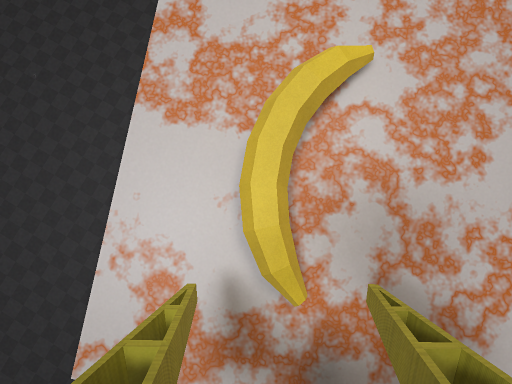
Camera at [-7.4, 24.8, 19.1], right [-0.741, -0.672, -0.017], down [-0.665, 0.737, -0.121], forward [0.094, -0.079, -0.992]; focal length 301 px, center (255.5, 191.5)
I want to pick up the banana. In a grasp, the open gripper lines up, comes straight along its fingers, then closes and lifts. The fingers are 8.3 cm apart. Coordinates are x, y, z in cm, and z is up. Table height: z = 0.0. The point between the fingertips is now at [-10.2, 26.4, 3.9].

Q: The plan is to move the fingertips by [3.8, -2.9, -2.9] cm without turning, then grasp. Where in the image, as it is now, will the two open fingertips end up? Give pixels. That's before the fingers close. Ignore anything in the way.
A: [194, 202] and [332, 202]

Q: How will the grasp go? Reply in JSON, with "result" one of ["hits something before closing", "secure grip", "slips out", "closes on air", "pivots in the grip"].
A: {"result": "secure grip"}
